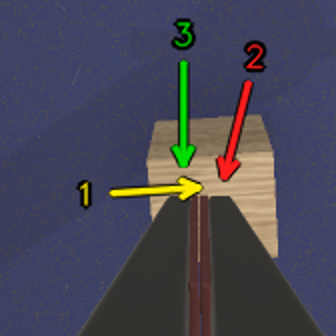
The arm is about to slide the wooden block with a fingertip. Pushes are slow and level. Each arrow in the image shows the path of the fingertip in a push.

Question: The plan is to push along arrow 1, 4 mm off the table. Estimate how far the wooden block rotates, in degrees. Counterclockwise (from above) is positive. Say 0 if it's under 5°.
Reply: 22
